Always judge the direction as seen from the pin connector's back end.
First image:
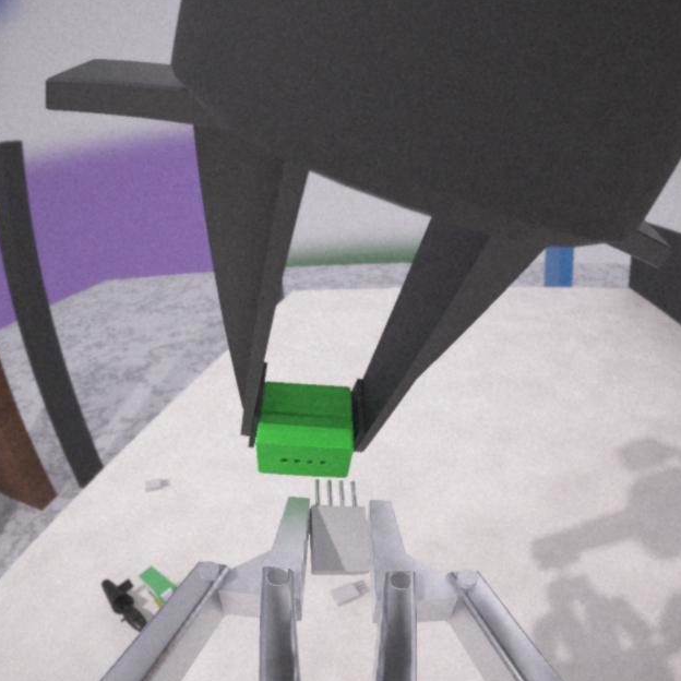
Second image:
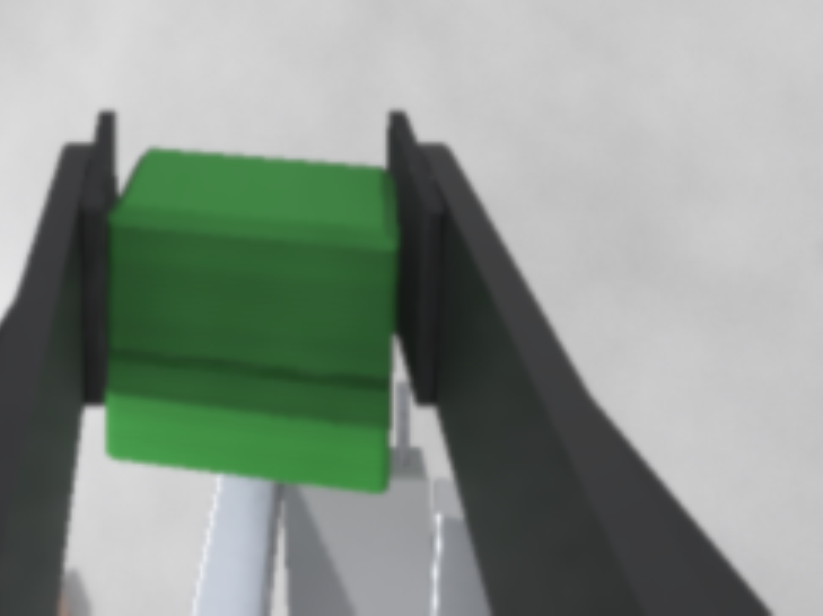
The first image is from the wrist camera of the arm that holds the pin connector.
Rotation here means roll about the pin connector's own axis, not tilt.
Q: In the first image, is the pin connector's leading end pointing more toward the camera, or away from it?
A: away
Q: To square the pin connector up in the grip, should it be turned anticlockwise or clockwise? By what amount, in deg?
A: 11° anticlockwise
